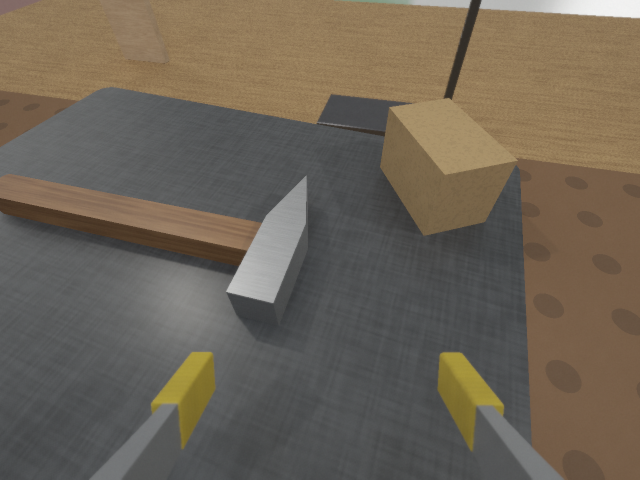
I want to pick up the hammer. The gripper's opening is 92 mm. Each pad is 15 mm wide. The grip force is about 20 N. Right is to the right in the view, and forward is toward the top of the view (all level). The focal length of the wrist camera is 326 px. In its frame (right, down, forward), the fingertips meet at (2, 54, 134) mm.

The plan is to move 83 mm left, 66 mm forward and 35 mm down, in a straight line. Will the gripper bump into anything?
Yes.

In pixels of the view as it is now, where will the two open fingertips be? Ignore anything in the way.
(118, 283) and (264, 283)

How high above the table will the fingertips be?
24 mm
